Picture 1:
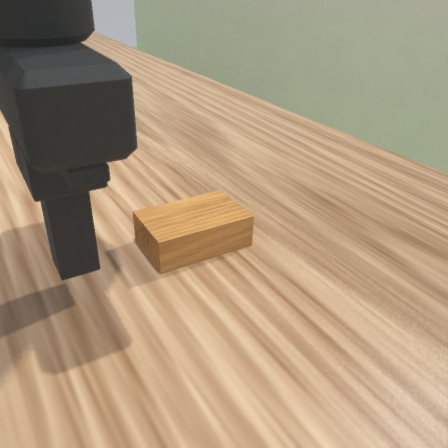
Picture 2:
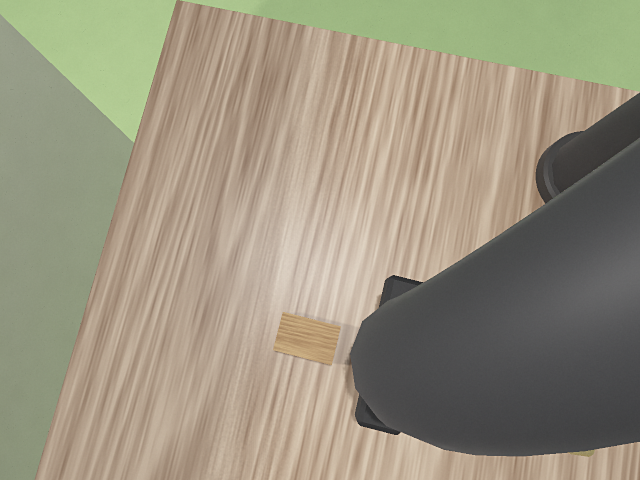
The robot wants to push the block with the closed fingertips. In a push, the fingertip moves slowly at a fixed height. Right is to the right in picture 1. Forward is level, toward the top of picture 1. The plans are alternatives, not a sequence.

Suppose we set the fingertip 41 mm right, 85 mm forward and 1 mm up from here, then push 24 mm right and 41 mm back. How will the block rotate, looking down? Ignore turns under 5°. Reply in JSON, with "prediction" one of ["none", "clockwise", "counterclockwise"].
{"prediction": "clockwise"}

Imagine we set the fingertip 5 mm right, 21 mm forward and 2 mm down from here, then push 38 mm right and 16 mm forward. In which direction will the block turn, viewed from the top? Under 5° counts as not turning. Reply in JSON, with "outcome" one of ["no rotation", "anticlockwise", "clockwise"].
{"outcome": "no rotation"}

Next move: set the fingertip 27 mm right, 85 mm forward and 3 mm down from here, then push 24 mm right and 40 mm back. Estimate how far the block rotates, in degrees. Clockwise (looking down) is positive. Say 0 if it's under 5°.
0
